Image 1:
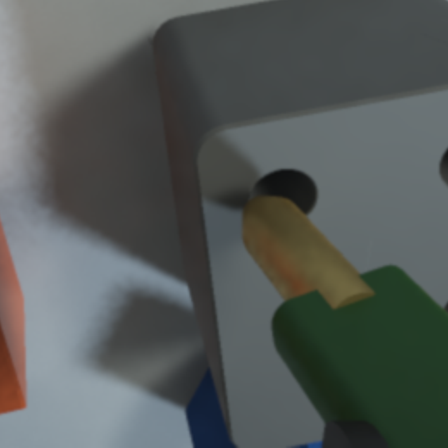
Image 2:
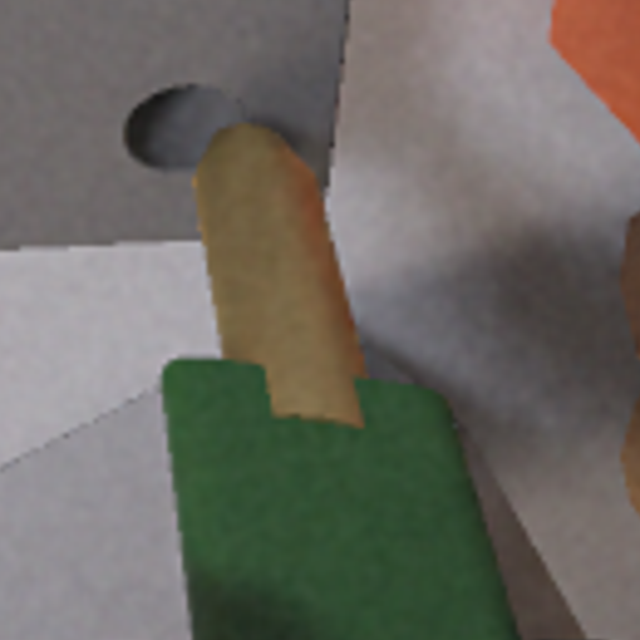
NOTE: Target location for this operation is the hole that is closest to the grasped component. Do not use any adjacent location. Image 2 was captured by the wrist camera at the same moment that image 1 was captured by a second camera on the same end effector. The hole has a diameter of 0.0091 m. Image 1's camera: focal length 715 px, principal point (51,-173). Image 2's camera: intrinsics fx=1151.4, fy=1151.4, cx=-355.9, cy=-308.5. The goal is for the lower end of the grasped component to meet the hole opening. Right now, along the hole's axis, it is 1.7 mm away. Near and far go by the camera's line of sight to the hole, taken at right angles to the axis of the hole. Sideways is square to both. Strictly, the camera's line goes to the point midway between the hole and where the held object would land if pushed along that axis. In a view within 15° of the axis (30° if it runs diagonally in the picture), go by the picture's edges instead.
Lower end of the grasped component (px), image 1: (259,213)
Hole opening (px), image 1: (283,198)
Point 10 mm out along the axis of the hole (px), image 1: (314,261)
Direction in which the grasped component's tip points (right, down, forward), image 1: [-0.21, -0.05, 0.98]
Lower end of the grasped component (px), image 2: (246,143)
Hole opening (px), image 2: (186,130)
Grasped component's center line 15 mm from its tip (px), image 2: (289,346)
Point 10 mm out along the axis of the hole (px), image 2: (236,240)
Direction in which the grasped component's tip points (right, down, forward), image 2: [0.22, -0.59, 0.77]
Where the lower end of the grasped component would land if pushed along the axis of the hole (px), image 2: (237,126)
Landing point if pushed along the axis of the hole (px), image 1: (255,204)

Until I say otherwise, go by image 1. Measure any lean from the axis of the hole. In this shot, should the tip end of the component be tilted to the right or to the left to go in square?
It should be tilted to the right.

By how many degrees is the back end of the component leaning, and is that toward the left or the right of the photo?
13°, toward the right.

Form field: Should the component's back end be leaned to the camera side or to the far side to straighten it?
The back end should be leaned 7° to the far side.

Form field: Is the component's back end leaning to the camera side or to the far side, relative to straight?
The back end leans 7° to the camera side.

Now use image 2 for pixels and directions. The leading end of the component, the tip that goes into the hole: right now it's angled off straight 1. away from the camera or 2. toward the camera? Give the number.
2

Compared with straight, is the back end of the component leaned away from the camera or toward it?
Away from the camera
